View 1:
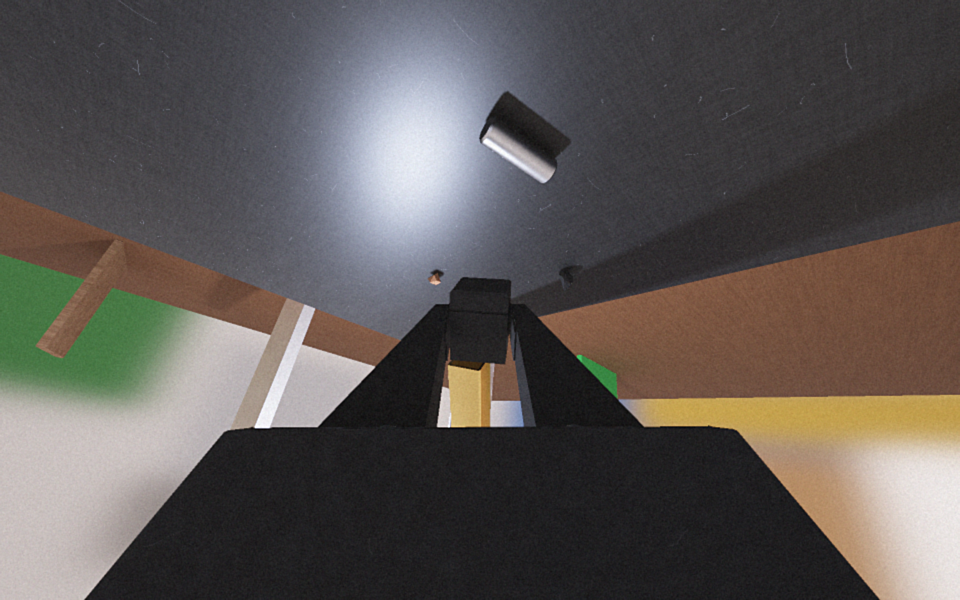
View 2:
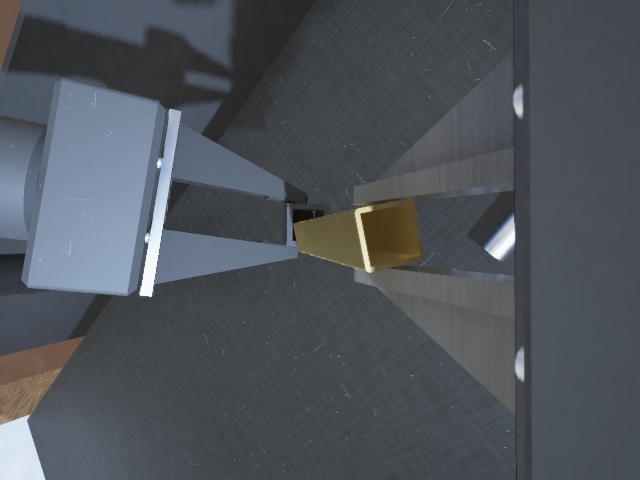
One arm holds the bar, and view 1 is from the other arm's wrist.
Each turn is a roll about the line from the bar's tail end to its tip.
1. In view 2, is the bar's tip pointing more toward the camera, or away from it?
Away
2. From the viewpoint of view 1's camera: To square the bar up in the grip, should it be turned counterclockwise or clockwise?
Counterclockwise
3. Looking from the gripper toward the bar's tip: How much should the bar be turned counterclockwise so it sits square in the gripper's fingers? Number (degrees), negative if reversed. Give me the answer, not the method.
-11
